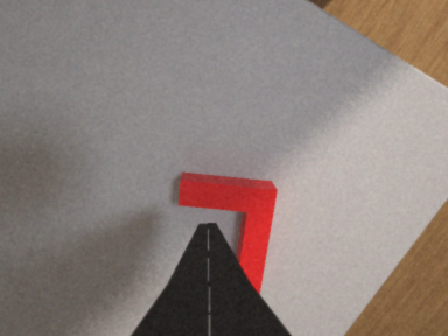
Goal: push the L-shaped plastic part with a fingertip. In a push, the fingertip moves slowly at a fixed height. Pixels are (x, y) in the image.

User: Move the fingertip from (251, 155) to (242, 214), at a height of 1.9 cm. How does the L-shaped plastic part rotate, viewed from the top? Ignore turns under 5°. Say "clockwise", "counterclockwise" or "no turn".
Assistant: no turn
